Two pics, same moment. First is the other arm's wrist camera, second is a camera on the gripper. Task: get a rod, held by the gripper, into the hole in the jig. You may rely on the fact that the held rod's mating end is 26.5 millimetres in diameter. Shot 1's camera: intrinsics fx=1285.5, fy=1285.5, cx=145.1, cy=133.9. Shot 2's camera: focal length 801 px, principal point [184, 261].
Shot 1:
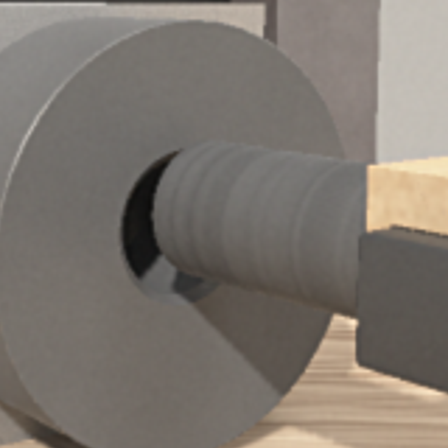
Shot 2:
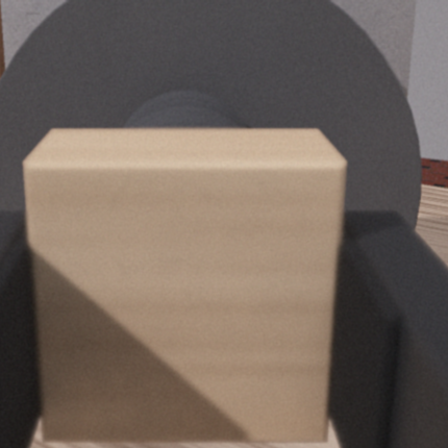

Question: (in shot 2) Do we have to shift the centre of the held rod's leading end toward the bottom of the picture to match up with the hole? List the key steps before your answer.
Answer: Tip at [184, 158], hole at [187, 177]
Gap along the axis ≈ 5.5 mm
Pushed straight in, it lands at [186, 153]
Its miss has a component of 24.6 px toward the top of the picture
Scale that way ≈ 4.93 px/mm
Offset = 24.6 / 4.93 = 5.0 mm
Answer: yes
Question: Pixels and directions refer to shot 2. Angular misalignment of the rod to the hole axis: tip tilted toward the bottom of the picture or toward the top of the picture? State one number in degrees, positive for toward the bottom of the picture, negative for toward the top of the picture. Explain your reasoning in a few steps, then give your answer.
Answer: Tip at [184, 158]
50 mm back along its center line: [184, 238]
If it were straight, that would be at [160, 236]
The difference has a component of 1.6 px toward the bottom of the picture
At about 7.16 px/mm, that's 1.6 / 7.16 = 0.2 mm
Its back end leans asin(0.2 / 50) = 0° that way
Answer: 0
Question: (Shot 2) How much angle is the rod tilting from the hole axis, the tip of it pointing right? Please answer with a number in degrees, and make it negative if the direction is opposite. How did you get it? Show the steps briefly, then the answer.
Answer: Tip at [184, 158]
50 mm back along its center line: [184, 238]
If it were straight, that would be at [160, 236]
The difference has a component of 24.3 px right
At about 7.48 px/mm, that's 24.3 / 7.48 = 3.2 mm
Its back end leans asin(3.2 / 50) = 4° that way, so its tip points left
Answer: -4
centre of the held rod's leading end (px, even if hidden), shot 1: [200, 207]
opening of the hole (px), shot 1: [184, 227]
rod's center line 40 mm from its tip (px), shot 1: [355, 239]
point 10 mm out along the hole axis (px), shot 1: [215, 235]
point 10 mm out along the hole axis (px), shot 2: [184, 189]
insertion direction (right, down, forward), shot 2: [0.06, -0.33, 0.94]
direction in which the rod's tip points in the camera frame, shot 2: [0.00, -0.33, 0.94]
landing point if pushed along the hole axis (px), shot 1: [184, 203]
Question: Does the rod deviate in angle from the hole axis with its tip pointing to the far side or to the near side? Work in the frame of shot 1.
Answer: near side
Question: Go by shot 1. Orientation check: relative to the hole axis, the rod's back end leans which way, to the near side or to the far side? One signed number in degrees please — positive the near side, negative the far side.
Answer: -4
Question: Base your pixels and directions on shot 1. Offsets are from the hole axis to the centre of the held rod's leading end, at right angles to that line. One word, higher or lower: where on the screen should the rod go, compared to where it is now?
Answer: lower
